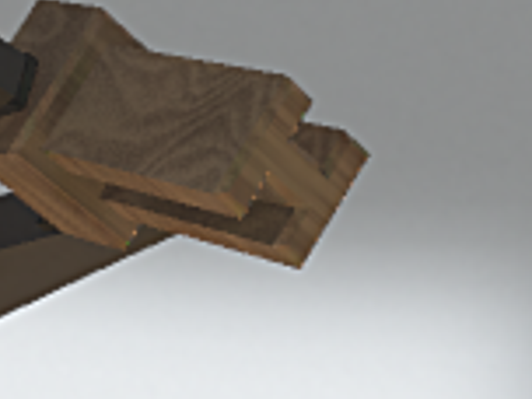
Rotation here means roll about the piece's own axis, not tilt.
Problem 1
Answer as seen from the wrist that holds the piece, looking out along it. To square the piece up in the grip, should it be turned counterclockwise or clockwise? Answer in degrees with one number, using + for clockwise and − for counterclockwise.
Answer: 6
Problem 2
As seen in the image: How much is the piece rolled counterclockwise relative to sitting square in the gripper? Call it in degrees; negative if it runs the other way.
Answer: -6
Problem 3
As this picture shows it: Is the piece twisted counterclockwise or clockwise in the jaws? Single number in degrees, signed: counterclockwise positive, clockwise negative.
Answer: -6
